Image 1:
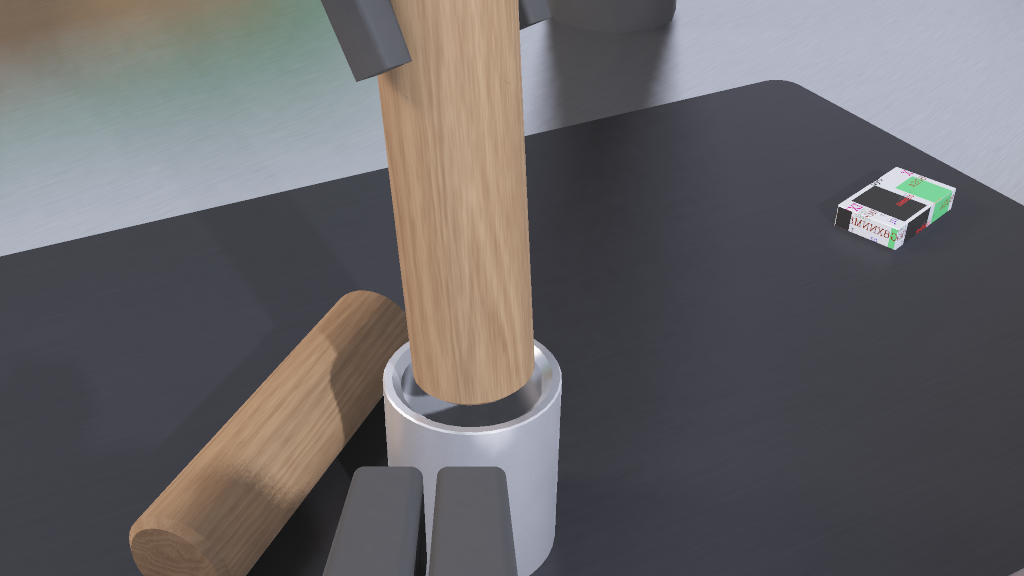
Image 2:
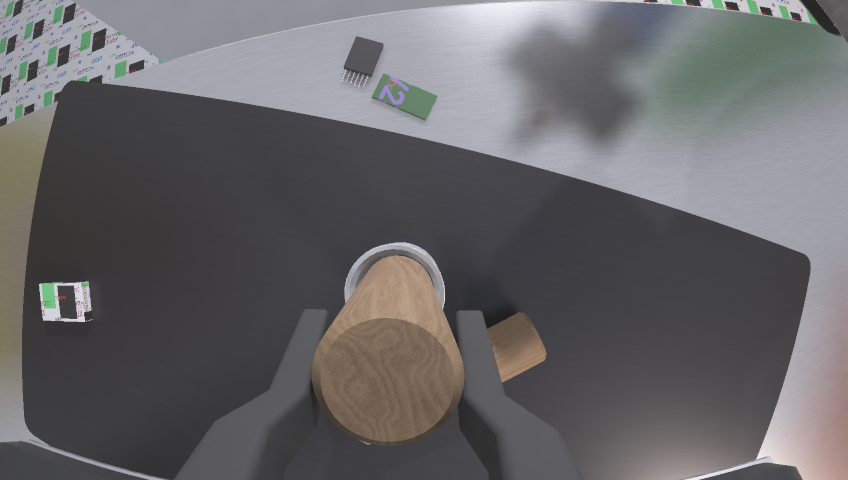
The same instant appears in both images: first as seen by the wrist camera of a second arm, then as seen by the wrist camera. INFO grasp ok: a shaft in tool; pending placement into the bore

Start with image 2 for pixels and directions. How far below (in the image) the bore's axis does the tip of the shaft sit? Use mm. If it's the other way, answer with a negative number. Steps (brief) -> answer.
Tip at (397, 289), bore at (394, 294)
Gap along the axis ≈ 2.9 mm
Pushed straight in, it lands at (397, 288)
Its miss has a component of 5.8 px toward the top of the picture
Scale that way ≈ 2.4 px/mm
Offset = 5.8 / 2.4 = 2.4 mm
Answer: -2.4
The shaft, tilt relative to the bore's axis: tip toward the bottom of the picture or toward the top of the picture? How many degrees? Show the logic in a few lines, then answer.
Tip at (397, 289)
50 mm back along its center line: (394, 316)
If it were straight, that would be at (387, 309)
The difference has a component of 7.2 px toward the bottom of the picture
At about 3.31 px/mm, that's 7.2 / 3.31 = 2.2 mm
Its rear end leans asin(2.2 / 50) = 3° that way, so its tip points toward the top of the picture
Answer: 3° up
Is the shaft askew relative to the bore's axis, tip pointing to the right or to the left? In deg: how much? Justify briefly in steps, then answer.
Tip at (397, 289)
50 mm back along its center line: (394, 316)
If it were straight, that would be at (387, 309)
The difference has a component of 6.8 px to the right
At about 3.36 px/mm, that's 6.8 / 3.36 = 2.0 mm
Its rear end leans asin(2.0 / 50) = 2° that way, so its tip points to the left
Answer: 2° left
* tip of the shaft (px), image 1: (474, 372)
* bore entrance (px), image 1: (472, 374)
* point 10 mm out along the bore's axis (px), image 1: (472, 340)
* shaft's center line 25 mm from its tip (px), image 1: (466, 281)
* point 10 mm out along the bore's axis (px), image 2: (392, 297)
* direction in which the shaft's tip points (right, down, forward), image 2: [-0.04, -0.05, 1.00]
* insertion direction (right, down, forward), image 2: [0.00, -0.01, 1.00]
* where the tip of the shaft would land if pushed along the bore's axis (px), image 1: (474, 382)
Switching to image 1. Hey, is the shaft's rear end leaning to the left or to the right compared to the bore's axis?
left
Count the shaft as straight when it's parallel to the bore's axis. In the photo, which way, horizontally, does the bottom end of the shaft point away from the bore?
Right
